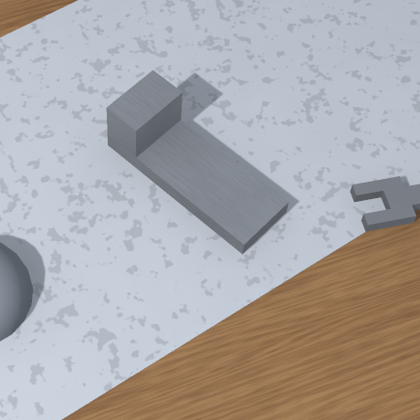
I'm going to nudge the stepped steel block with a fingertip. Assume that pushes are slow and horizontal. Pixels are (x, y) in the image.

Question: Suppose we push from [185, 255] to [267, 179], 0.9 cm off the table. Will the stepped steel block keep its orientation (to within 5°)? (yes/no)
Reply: no
